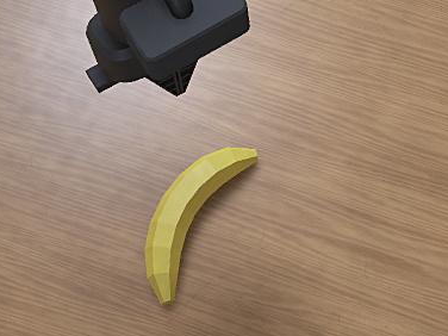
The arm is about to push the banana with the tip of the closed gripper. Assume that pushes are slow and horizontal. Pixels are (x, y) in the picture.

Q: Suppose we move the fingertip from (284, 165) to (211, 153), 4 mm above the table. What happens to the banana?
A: It slides, and turns counterclockwise by about 30° (seen from above).
